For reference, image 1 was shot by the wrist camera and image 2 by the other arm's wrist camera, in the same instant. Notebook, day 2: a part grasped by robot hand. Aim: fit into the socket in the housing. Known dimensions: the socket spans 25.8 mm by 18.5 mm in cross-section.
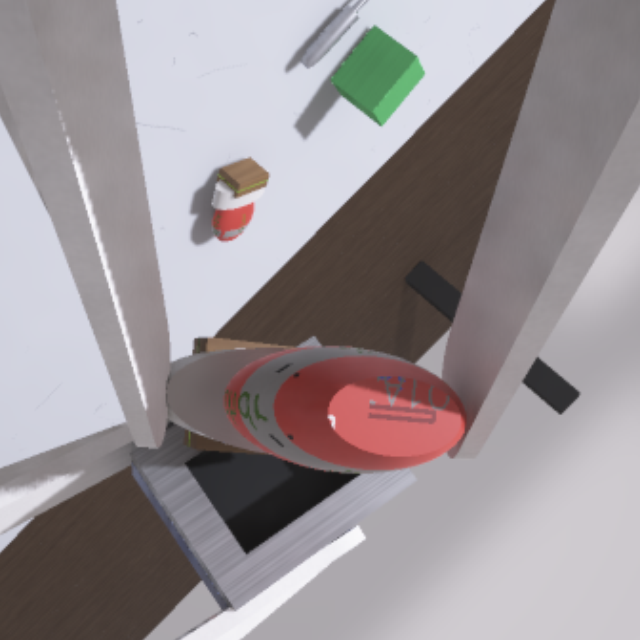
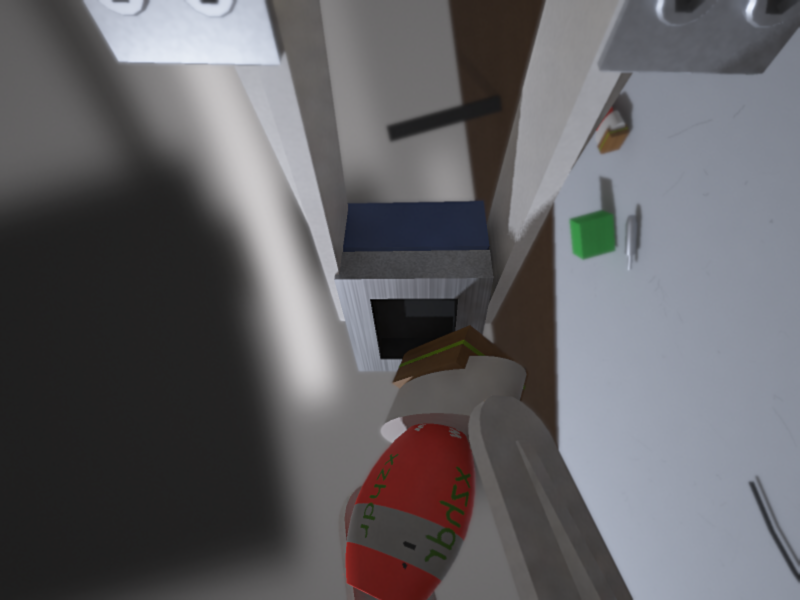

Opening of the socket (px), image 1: (277, 466)
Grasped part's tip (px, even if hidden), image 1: (257, 397)
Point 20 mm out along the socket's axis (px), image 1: (297, 442)
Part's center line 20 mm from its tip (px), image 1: (302, 403)
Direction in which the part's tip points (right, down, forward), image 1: [-0.35, -0.05, 0.94]
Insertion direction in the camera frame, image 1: [-0.15, 0.25, 0.96]
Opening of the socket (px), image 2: (415, 332)
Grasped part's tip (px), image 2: (463, 358)
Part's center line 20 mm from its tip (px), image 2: (434, 439)
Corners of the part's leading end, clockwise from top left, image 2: (409, 350), (470, 325), (526, 368), (458, 385)
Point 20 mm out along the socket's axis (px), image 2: (414, 414)
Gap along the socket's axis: 6 mm
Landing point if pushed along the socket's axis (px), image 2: (462, 338)
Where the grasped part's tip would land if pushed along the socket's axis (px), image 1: (253, 405)

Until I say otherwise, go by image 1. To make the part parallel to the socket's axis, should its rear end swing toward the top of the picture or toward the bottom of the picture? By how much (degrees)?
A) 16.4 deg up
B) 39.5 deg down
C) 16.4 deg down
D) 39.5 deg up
A

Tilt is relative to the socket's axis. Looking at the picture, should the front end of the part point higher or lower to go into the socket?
lower

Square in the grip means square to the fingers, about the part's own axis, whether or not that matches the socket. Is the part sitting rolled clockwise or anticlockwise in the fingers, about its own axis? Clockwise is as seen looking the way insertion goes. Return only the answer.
Clockwise

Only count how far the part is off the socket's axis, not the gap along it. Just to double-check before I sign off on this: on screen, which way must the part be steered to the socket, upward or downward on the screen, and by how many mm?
Downward, 11 mm

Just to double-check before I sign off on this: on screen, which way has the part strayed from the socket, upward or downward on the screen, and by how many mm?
Upward, 11 mm

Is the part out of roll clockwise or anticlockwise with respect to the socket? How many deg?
36.8 deg clockwise

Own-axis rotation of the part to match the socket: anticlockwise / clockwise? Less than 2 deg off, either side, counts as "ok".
Anticlockwise

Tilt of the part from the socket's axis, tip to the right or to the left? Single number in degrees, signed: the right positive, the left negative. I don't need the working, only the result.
-12.0

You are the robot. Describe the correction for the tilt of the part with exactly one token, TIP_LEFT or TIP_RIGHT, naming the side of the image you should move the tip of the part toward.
TIP_RIGHT

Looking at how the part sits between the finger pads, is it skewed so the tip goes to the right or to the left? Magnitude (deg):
20.6 deg left
